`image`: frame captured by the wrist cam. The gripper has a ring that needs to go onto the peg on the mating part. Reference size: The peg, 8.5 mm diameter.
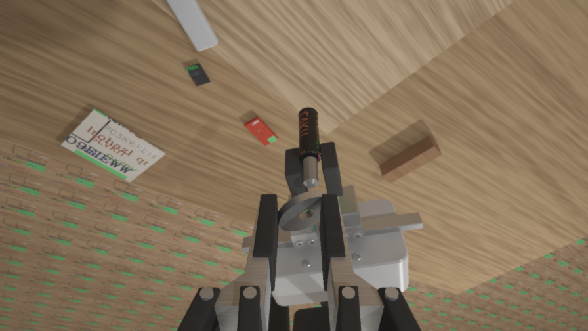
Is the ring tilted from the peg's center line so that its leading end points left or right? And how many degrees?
21 degrees left
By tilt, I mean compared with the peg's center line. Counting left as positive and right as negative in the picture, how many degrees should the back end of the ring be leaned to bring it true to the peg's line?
21°
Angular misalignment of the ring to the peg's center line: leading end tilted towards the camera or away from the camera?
towards
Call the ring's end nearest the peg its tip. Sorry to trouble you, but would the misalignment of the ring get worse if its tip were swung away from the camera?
No
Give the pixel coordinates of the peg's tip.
(311, 186)
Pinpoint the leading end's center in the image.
(303, 208)
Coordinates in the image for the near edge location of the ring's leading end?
(303, 192)
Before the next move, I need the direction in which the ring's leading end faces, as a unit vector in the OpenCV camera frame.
[-0.37, -0.73, 0.57]
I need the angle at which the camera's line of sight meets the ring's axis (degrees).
62
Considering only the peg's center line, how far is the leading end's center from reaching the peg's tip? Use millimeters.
16.0 mm
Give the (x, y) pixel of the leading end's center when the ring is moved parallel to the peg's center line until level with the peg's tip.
(302, 183)
